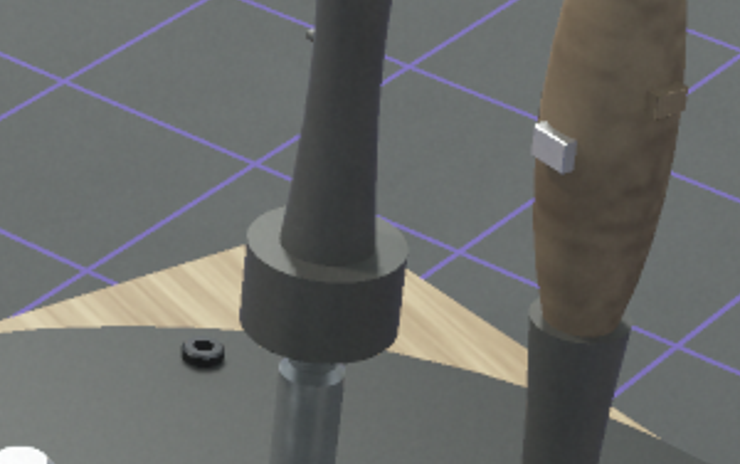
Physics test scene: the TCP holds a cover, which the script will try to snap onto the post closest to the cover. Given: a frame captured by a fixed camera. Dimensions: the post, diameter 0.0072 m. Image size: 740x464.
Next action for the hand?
It's lined up and straight, so push it straight on.
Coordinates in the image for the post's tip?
(313, 361)
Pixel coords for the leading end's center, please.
(318, 324)
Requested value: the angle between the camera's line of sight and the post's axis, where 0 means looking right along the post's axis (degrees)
59.4°
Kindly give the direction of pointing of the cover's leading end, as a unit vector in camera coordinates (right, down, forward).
[-0.11, 0.88, 0.46]
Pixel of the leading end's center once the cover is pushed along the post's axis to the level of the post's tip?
(314, 362)
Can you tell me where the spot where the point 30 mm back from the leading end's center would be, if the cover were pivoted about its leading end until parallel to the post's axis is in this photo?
(346, 72)
